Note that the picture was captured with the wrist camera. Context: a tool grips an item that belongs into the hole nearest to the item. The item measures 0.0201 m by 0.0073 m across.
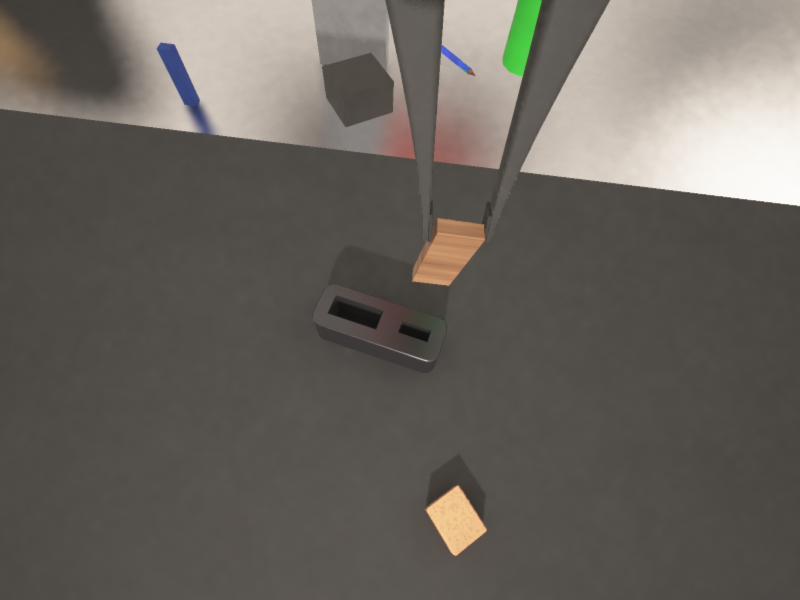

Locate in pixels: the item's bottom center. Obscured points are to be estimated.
(430, 277)

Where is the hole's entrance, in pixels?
(414, 331)

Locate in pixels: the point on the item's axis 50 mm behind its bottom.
(458, 234)

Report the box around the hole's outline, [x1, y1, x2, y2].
[398, 321, 431, 342]

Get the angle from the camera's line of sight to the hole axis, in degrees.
22 degrees

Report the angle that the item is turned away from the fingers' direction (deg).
16 degrees

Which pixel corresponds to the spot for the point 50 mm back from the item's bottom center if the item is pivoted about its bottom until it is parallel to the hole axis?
(444, 219)

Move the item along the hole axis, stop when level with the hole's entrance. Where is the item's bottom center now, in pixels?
(418, 331)

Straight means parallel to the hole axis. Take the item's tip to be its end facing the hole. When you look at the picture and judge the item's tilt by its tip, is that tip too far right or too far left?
The tip is too far left.

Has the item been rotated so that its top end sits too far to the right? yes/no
yes

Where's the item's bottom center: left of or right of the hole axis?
Right

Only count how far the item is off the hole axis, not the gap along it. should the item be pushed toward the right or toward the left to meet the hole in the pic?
toward the left

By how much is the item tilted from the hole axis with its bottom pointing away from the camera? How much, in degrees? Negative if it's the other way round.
+6

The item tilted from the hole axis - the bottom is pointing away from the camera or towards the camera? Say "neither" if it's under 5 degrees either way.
Away

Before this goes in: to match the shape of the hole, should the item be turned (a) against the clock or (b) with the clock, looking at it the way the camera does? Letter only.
b

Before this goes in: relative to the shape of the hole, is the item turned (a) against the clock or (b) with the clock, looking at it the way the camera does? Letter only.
a

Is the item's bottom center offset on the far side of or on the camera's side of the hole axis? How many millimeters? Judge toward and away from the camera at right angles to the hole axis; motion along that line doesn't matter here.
Far side, 0.7 mm
